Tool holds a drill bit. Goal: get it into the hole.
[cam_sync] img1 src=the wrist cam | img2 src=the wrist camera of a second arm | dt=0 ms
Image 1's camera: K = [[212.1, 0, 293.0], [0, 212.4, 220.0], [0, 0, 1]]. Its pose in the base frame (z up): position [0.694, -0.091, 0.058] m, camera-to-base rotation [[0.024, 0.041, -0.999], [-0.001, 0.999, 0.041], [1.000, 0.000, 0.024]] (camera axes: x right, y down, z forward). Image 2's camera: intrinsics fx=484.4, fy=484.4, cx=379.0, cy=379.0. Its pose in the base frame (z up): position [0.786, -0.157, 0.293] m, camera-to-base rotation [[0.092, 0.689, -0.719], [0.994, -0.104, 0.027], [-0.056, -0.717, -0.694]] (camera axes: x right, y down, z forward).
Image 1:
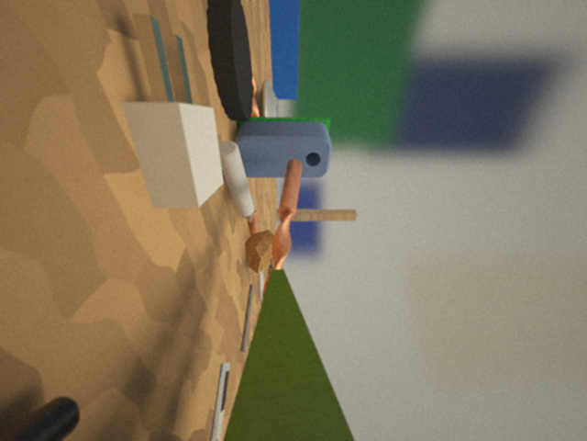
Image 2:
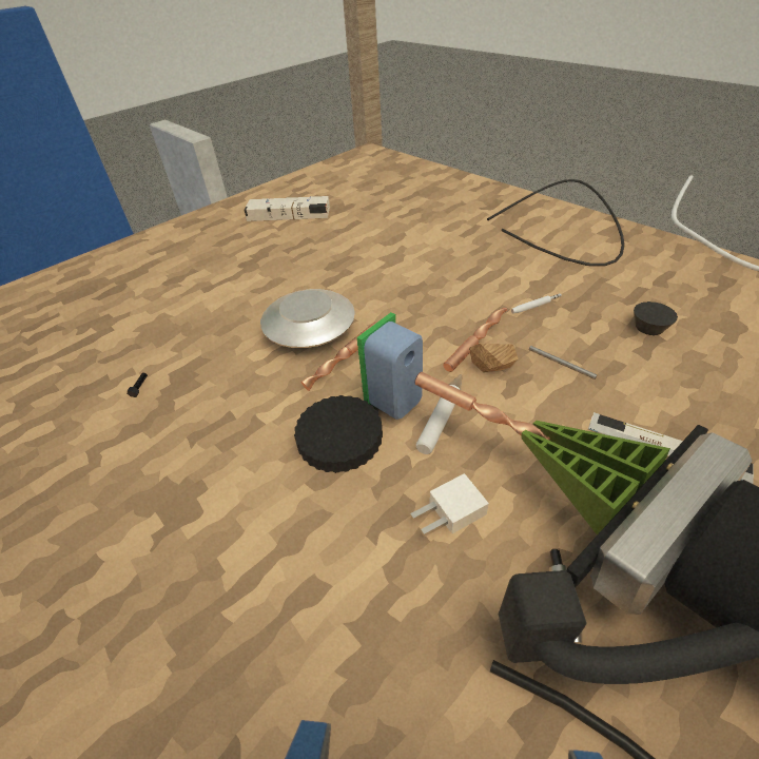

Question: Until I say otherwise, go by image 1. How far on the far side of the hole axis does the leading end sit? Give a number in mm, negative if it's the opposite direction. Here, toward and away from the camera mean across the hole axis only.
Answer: -2.9
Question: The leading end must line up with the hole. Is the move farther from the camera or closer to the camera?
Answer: farther
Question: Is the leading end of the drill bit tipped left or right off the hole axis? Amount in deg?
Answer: 8.6° right
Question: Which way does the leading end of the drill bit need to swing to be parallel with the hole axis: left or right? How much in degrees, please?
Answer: 8.6° left
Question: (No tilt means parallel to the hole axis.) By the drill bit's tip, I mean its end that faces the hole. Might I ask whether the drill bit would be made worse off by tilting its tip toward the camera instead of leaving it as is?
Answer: Yes
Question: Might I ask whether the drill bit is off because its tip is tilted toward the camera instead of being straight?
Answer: Yes
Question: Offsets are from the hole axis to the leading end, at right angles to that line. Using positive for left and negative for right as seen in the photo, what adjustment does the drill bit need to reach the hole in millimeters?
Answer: -12.4 mm
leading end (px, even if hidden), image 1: (294, 164)
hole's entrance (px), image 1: (312, 159)
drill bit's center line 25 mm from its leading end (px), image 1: (290, 191)
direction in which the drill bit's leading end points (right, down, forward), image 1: [0.11, -0.81, 0.57]
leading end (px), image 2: (417, 377)
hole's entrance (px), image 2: (409, 358)
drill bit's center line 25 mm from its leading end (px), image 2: (450, 393)
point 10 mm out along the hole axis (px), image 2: (421, 364)
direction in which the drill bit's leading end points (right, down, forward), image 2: [-0.85, -0.42, 0.32]
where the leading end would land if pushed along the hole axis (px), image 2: (408, 372)
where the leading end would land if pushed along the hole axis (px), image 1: (294, 158)
